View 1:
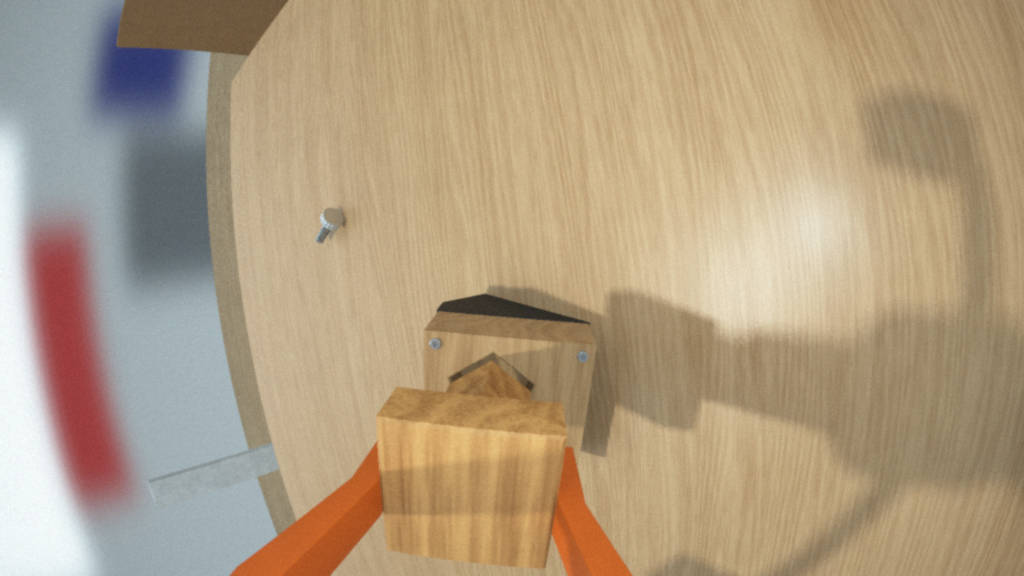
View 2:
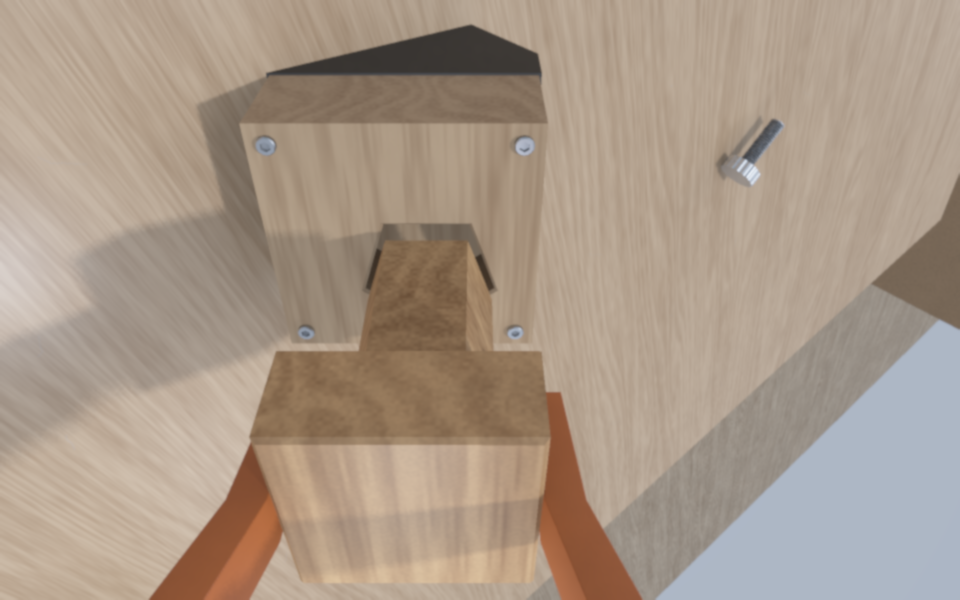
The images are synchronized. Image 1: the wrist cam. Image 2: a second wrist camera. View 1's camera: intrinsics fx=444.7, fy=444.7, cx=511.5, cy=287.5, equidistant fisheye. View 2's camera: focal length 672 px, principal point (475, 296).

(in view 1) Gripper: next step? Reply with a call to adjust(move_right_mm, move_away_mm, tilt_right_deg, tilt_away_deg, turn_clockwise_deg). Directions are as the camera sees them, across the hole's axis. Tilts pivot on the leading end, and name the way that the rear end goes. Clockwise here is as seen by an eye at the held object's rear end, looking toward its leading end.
adjust(0.3, -0.1, 0, 2, 0)

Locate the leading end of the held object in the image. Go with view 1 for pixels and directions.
(489, 399)

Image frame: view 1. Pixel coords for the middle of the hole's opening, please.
(490, 394)

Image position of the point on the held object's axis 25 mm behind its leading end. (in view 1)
(483, 427)

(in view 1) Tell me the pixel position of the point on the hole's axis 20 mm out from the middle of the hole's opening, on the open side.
(486, 416)

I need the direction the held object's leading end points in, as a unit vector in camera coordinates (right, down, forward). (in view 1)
[0.05, -0.19, 0.98]

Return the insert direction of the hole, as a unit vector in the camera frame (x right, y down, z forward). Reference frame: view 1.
[0.05, -0.22, 0.97]

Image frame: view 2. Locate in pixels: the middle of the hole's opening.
(428, 273)

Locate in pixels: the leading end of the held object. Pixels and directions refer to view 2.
(429, 284)

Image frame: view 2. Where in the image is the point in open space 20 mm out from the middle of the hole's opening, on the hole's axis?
(424, 319)

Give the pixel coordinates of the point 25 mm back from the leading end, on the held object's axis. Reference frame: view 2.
(423, 348)

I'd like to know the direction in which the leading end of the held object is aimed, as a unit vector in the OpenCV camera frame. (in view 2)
[0.00, -0.66, 0.75]

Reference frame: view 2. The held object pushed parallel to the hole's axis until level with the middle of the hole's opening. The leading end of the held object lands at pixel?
(430, 272)

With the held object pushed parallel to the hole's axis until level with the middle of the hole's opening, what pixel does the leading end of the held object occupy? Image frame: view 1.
(490, 394)

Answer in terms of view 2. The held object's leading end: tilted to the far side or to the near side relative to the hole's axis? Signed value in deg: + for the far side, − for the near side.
-2

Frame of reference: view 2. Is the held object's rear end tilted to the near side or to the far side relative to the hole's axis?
far side

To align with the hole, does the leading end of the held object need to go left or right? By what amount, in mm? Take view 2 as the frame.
0 mm
